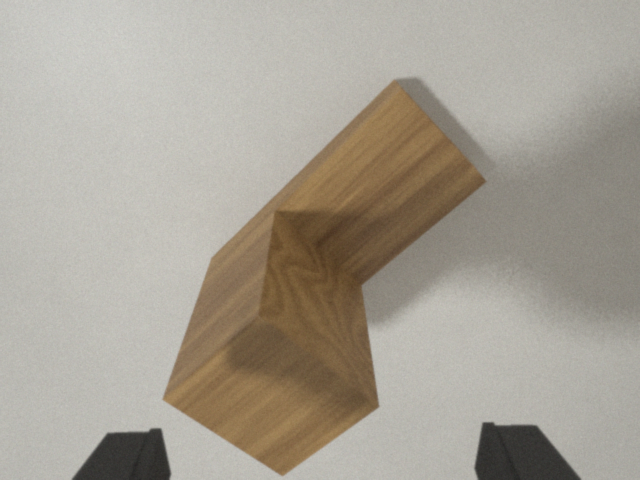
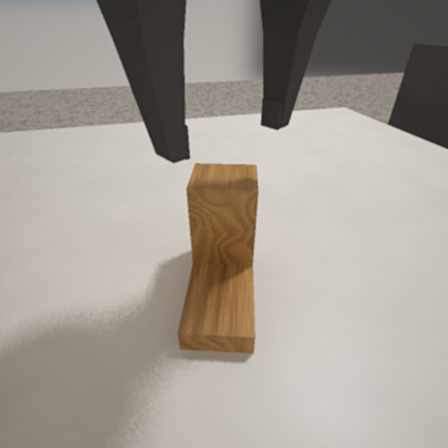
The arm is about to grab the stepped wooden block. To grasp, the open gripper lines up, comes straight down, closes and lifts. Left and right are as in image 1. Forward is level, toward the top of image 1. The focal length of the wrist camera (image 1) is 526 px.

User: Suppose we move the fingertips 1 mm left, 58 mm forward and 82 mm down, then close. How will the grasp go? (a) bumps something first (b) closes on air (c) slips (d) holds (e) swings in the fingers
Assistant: b
